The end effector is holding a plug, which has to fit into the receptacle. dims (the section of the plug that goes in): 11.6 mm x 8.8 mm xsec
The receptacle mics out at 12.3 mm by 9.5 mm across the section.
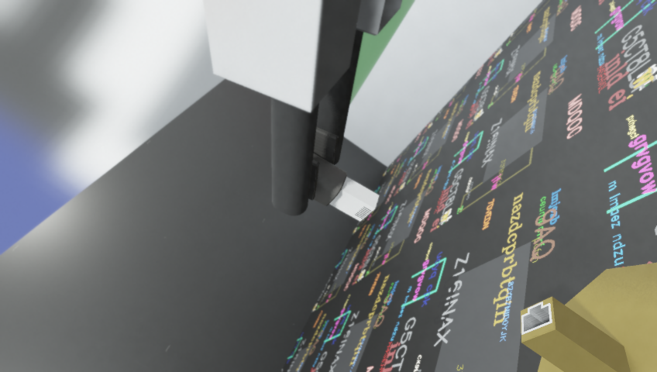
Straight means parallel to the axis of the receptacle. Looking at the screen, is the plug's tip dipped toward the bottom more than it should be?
No
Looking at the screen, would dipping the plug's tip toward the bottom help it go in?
Yes
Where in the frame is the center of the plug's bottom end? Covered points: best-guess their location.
(370, 208)
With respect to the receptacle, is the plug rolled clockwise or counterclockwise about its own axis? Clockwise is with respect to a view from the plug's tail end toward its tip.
clockwise
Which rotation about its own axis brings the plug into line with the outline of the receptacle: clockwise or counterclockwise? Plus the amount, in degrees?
counterclockwise, 9.3°
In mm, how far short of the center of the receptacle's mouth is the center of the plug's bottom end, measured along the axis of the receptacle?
79 mm
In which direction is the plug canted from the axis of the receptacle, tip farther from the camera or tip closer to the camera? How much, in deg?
farther, 6.7°
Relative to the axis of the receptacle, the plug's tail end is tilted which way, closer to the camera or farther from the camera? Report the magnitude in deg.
closer, 6.7°
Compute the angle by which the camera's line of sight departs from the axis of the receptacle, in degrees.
54.2°
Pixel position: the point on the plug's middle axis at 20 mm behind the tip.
(325, 183)
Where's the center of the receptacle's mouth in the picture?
(536, 318)
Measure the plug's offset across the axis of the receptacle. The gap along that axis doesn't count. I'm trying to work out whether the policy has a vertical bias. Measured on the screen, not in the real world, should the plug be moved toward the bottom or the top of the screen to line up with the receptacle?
Top
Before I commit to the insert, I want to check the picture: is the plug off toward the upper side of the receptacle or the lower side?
It's off toward the lower side in the picture.
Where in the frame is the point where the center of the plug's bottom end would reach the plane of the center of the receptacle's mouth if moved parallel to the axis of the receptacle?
(534, 322)
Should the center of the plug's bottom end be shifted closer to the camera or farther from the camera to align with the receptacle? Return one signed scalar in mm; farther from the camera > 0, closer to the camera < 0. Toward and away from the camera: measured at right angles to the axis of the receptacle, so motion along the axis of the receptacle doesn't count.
0
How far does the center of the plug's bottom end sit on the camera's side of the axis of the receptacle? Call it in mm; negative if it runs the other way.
0
